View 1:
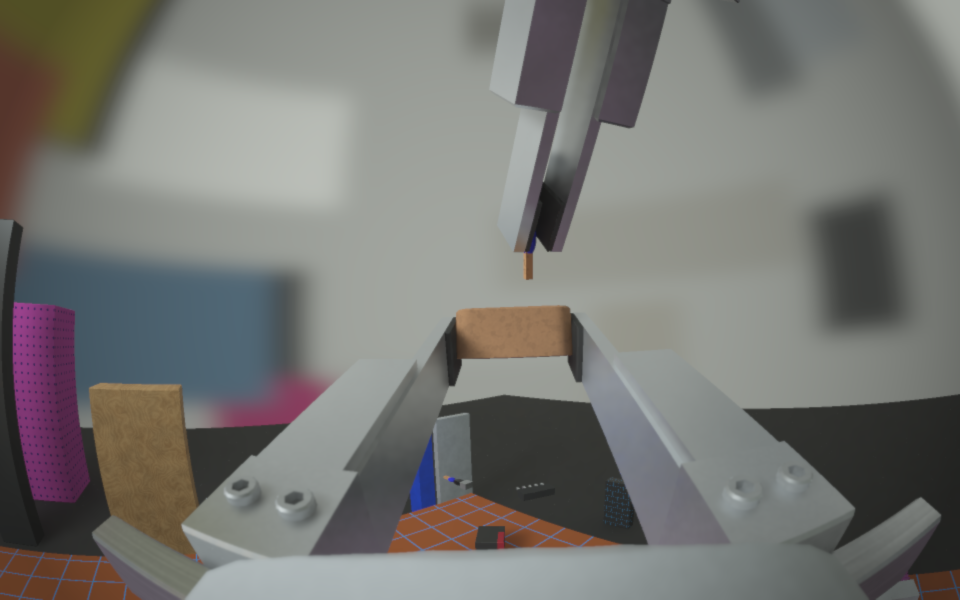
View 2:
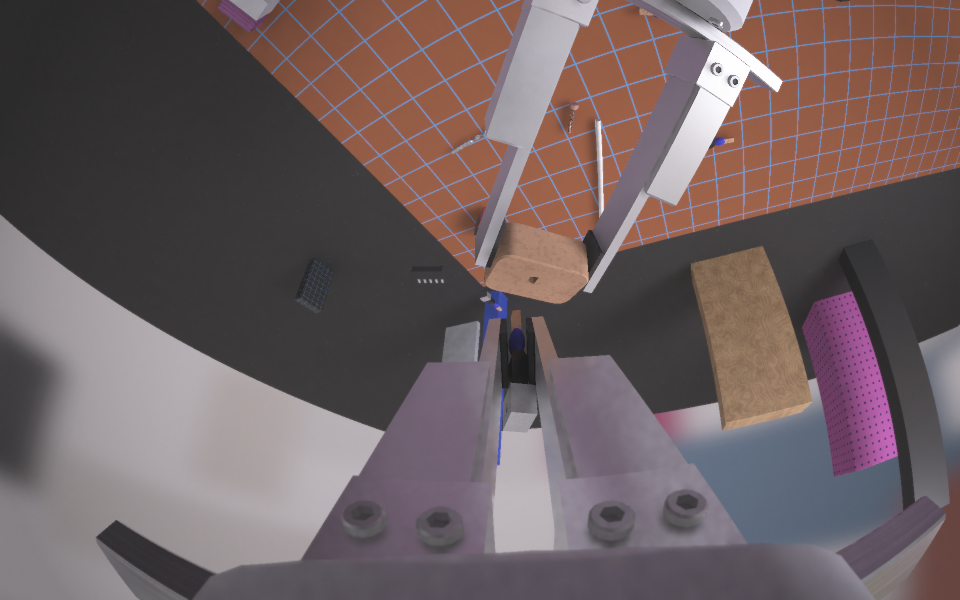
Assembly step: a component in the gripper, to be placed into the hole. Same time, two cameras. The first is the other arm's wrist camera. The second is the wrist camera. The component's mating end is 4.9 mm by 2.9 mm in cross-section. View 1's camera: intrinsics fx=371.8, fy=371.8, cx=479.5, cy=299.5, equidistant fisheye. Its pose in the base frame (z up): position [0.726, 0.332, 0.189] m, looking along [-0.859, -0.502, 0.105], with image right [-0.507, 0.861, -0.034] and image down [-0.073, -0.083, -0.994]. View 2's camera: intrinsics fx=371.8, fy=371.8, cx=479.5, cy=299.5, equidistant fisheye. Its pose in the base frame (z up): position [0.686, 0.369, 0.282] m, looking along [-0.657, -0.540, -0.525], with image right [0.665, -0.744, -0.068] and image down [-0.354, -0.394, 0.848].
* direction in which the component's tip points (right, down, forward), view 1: [0.01, 0.99, 0.16]
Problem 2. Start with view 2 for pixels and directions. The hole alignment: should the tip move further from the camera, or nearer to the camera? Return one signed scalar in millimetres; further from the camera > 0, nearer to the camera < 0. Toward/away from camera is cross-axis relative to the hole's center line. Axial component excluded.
-5
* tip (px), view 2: [515, 313]
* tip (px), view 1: [528, 279]
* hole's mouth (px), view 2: [532, 279]
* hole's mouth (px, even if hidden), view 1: [519, 311]
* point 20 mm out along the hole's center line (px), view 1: [516, 255]
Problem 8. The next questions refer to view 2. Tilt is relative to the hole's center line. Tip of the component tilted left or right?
Left
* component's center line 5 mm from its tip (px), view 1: [528, 265]
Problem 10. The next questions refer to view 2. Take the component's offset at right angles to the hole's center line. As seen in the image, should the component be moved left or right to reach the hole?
Right
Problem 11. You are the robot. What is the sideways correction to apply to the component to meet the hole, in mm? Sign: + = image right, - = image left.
+6 mm
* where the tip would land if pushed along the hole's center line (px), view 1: [529, 313]
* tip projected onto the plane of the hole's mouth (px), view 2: [516, 285]
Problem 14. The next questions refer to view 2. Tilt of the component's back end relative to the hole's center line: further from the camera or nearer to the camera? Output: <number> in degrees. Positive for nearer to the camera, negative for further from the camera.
19
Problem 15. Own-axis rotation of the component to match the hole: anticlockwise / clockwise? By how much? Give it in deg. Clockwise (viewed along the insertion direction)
Unclear from this view: somewhere between 14° clockwise and 21° anticlockwise. I'd look again from closer, or from another side.
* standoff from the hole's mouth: 13 mm
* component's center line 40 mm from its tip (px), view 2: [518, 403]
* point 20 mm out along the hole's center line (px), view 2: [531, 326]
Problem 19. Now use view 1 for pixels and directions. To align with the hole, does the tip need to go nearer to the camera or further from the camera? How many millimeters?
nearer, 7 mm
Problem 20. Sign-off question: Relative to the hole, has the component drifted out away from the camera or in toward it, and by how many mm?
Out away from the camera, 7 mm
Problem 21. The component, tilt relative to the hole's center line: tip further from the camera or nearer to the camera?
further
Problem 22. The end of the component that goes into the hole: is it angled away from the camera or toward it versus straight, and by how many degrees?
Away from the camera, 19°
